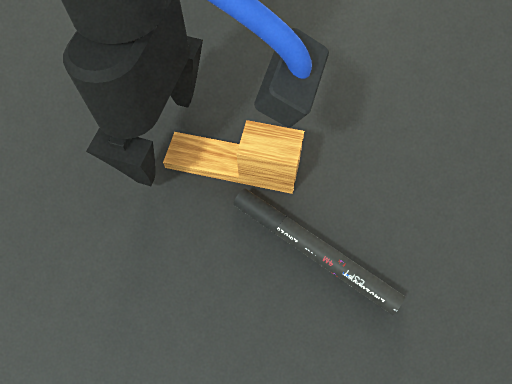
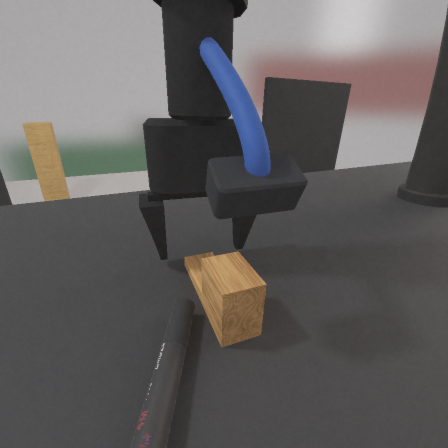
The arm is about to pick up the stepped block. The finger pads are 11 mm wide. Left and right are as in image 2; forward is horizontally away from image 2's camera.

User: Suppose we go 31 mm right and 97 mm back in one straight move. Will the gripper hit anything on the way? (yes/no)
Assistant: yes
